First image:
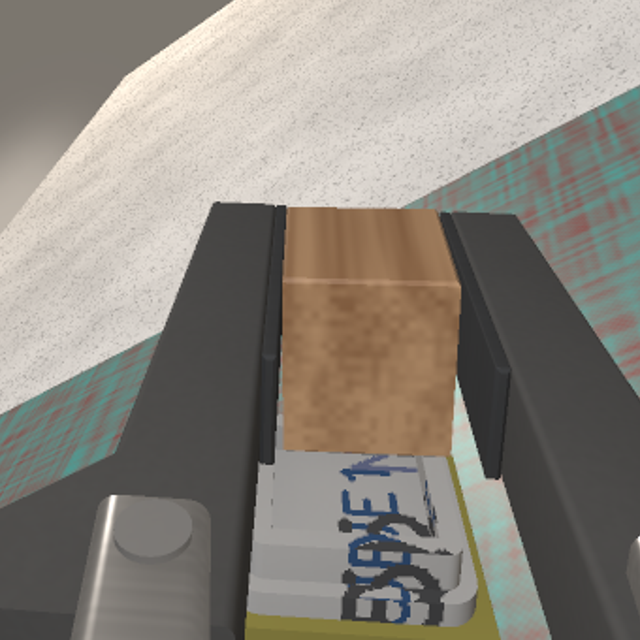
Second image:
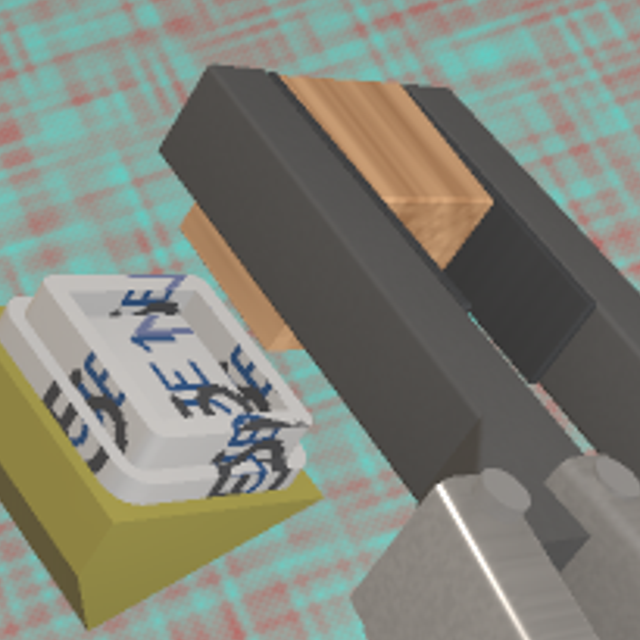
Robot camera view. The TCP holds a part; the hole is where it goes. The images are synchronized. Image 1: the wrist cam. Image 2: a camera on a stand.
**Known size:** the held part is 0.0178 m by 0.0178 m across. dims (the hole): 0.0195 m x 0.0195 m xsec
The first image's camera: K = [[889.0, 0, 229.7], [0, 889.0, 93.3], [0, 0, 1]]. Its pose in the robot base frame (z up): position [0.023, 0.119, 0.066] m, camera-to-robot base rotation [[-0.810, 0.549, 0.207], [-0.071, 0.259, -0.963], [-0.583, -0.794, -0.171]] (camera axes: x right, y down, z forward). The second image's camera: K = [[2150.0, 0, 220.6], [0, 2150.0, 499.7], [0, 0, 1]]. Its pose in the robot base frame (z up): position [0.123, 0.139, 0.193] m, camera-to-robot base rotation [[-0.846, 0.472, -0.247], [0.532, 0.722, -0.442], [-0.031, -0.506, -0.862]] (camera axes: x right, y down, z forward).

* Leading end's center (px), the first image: (361, 403)
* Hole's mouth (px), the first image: (349, 476)
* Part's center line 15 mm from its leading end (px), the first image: (364, 289)
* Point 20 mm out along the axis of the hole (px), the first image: (357, 336)
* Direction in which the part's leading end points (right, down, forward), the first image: [0.02, 0.95, 0.30]
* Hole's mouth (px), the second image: (179, 351)
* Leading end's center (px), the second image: (282, 288)
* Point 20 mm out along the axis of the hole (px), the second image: (269, 211)
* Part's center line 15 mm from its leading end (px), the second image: (356, 182)
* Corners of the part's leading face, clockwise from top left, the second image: (177, 229), (297, 229), (384, 347), (265, 354)
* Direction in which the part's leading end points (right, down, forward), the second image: [-0.48, 0.65, 0.59]
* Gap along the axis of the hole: 15 mm
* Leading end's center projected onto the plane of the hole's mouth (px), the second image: (213, 392)
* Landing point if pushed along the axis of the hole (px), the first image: (355, 512)
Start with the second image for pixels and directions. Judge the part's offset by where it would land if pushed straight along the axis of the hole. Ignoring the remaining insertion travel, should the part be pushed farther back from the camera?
Yes.
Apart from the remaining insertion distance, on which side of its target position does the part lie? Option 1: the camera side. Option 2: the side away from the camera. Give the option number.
1
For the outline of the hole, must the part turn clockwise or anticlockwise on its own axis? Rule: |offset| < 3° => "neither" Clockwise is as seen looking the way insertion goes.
neither
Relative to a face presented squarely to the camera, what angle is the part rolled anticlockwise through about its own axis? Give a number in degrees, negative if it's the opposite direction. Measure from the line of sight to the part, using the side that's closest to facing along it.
-34.3
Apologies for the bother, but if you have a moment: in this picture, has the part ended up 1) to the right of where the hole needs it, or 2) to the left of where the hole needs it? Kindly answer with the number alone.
1
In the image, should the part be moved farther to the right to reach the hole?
No
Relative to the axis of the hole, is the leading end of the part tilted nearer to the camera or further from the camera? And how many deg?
2.8° further
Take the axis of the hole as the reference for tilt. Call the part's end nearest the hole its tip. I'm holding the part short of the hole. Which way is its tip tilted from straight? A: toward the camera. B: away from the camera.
B
